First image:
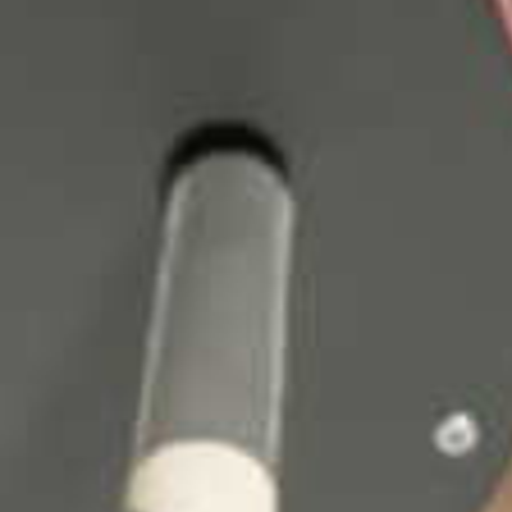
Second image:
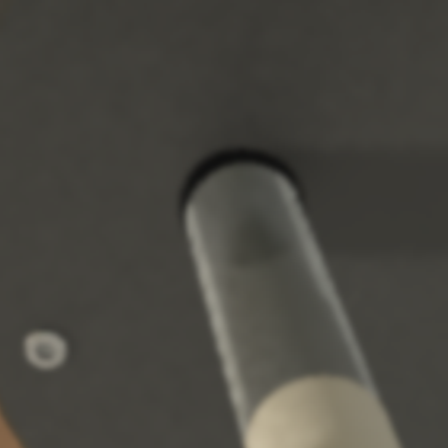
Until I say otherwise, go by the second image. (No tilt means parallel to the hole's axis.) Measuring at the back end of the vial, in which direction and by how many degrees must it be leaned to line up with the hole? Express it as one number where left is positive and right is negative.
+7°

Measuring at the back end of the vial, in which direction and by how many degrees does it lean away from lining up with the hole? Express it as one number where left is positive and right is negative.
-7°

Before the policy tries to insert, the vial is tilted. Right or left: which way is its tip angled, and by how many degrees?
Left, 7 degrees

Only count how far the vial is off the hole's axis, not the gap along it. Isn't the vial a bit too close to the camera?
Yes
